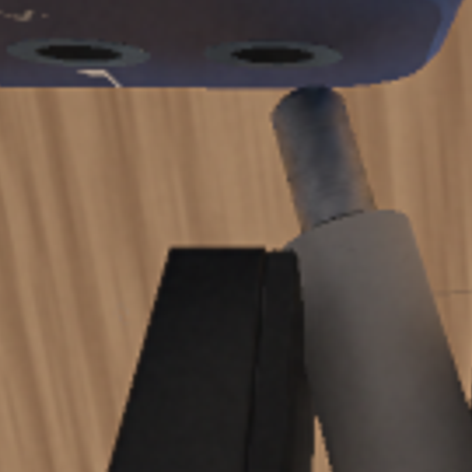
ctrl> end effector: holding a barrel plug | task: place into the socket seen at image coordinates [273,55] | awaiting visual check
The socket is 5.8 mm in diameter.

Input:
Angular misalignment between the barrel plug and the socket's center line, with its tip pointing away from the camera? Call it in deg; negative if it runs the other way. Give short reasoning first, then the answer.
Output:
If it were straight, the barrel plug would be seen about 81° from end-on
It's seen about 66° from end-on
Its tail end leans 81 - 66 = 15° nearer to the camera, so its tip points further from the camera
Answer: 15

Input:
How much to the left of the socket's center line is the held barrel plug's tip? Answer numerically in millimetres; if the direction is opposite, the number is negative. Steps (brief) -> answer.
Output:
Tip at (304, 98), socket at (273, 55)
Gap along the axis ≈ 2.2 mm
Pushed straight in, it lands at (304, 68)
Its miss has a component of 31.8 px to the right
Scale that way ≈ 13.92 px/mm
Offset = 31.8 / 13.92 = 2.3 mm
Answer: -2.3

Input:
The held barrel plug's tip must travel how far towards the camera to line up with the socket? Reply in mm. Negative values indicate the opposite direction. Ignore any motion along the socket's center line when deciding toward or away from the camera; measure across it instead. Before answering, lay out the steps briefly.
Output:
Tip at (304, 98), socket at (273, 55)
Gap along the axis ≈ 2.2 mm
Pushed straight in, it lands at (304, 68)
Its miss has a component of 12.9 px further from the camera
Scale that way ≈ 2.68 px/mm
Offset = 12.9 / 2.68 = 4.8 mm
Answer: 4.8

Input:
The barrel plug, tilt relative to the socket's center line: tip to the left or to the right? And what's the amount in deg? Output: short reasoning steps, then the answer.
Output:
Tip at (304, 98)
20 mm back along its center line: (381, 370)
If it were straight, that would be at (297, 388)
The difference has a component of 79.5 px to the right
At about 14.98 px/mm, that's 79.5 / 14.98 = 5.3 mm
Its tail end leans asin(5.3 / 20) = 15° that way, so its tip points to the left
Answer: Left, 15°

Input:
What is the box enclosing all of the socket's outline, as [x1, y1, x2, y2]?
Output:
[231, 46, 314, 63]

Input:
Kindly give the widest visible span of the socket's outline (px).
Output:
83 px

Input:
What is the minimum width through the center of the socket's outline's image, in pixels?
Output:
16 px

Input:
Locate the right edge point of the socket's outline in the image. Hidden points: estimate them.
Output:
(315, 55)
